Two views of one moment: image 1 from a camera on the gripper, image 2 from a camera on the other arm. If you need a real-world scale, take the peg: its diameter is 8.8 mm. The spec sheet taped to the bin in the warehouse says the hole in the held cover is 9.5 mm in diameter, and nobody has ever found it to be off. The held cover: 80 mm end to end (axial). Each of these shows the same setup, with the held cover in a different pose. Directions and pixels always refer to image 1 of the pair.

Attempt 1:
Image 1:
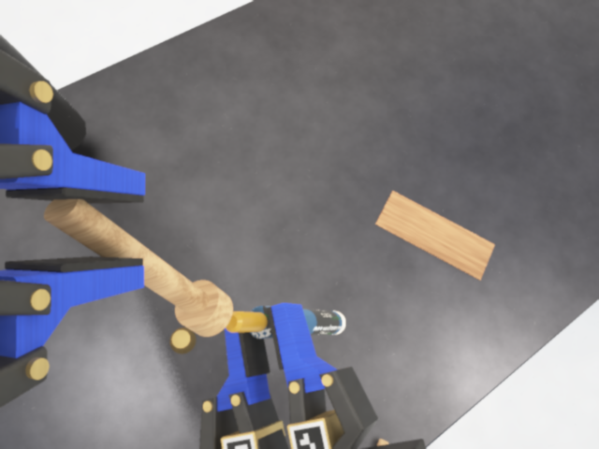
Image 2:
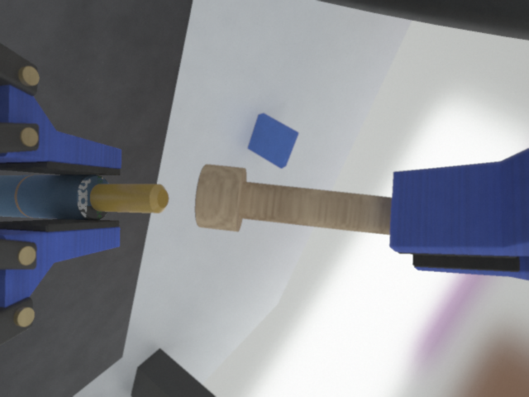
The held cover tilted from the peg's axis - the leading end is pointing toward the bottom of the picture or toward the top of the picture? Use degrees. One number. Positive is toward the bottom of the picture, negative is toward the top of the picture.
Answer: +19
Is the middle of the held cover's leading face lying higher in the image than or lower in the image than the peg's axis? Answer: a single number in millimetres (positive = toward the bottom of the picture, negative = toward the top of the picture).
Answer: -3
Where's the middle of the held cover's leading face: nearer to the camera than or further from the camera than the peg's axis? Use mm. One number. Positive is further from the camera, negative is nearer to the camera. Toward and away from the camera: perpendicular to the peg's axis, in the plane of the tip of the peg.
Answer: +2

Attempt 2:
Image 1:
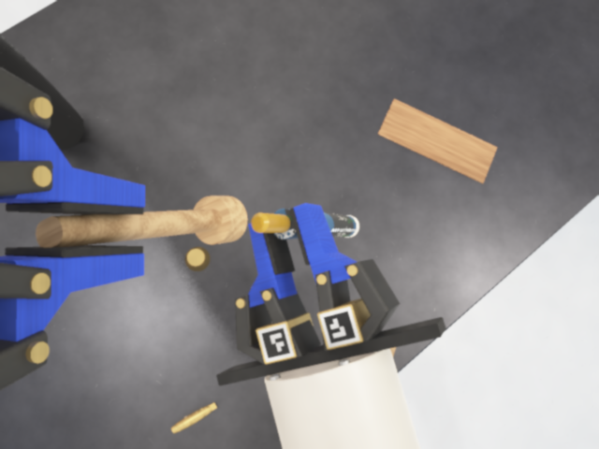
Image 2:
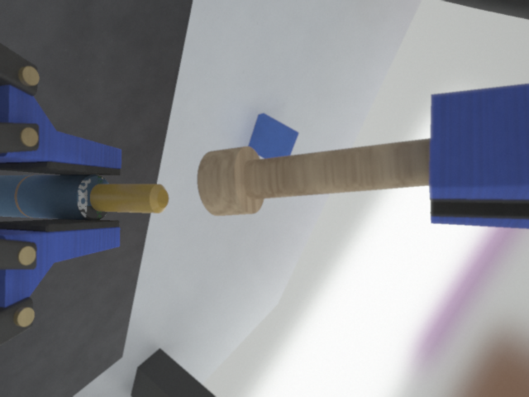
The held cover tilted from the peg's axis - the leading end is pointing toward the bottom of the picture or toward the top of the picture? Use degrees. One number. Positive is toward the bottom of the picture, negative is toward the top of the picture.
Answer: -4
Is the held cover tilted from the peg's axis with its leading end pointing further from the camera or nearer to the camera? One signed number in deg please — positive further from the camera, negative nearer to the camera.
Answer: -4
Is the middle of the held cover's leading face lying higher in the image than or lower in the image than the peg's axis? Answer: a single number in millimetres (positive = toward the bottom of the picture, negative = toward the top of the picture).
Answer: -1
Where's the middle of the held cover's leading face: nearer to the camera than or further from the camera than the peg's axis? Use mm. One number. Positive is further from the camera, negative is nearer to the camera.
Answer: +5

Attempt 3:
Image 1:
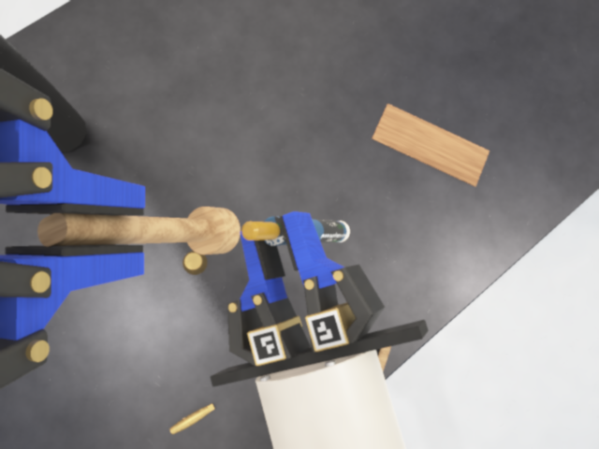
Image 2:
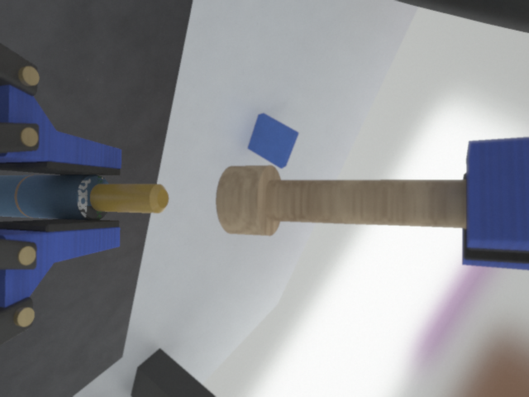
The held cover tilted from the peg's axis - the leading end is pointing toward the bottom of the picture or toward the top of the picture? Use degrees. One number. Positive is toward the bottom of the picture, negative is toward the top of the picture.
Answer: 0
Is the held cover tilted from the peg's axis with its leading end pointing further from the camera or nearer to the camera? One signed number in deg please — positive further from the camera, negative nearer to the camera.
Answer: 0
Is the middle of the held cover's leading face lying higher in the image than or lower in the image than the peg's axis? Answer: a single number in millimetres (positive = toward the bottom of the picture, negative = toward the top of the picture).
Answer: 0
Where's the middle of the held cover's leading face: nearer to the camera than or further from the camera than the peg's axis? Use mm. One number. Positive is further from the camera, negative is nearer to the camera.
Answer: 0
